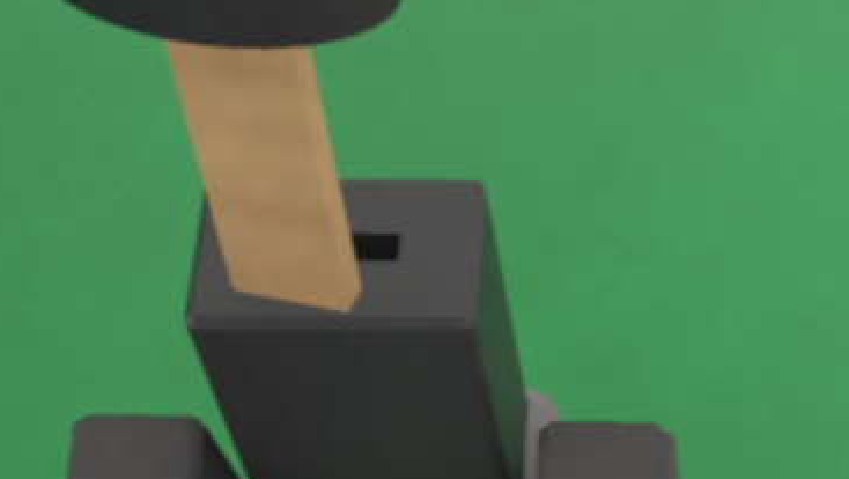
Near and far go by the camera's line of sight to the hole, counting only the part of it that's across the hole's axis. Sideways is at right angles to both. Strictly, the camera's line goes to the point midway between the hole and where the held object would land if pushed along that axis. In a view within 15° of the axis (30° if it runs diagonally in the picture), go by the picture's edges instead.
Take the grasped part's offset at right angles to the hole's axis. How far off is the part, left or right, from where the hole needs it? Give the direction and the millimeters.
2.1 mm left
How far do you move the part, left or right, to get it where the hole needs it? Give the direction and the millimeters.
2.1 mm right
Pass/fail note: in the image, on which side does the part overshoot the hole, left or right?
Left
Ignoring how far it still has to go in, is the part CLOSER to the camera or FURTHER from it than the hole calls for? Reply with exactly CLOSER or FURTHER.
CLOSER
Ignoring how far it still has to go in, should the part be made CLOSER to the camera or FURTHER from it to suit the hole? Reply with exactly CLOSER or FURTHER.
FURTHER
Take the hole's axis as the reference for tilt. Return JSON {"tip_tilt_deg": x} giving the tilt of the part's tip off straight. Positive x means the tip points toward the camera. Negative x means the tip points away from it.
{"tip_tilt_deg": 7.4}
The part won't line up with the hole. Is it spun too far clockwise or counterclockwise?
It's spun 14.9° too far clockwise.
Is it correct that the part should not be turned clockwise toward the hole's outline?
Yes
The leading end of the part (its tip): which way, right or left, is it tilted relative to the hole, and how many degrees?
Left, 2.9°
